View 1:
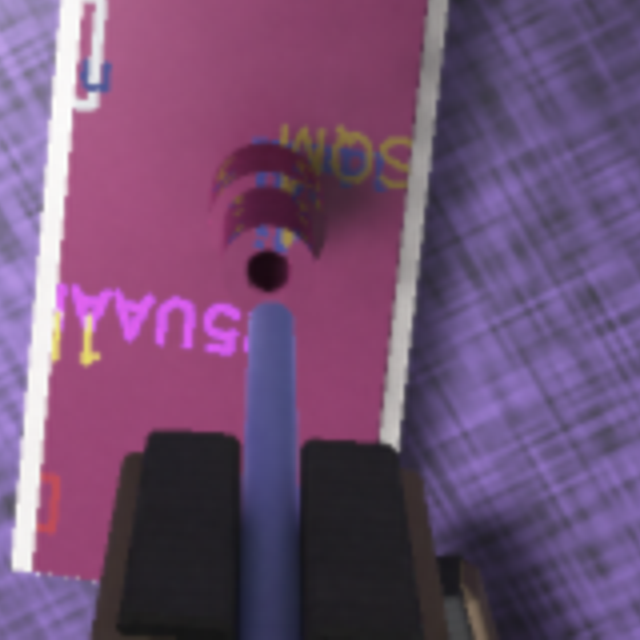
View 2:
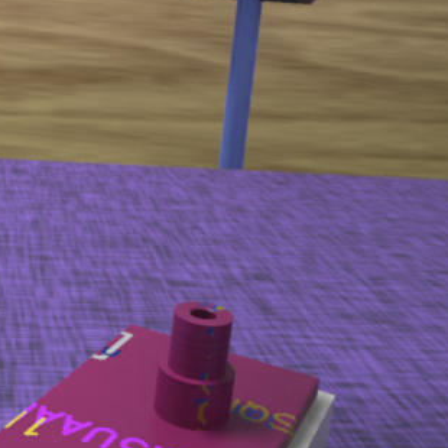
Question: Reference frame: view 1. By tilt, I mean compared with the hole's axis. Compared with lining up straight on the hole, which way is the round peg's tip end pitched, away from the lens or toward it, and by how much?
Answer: Away from the lens, 2°
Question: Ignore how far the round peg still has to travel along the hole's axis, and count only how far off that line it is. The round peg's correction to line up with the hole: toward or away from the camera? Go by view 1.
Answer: Away
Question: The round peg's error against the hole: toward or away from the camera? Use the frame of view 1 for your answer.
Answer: Toward
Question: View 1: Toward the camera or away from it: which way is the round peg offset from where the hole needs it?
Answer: Toward
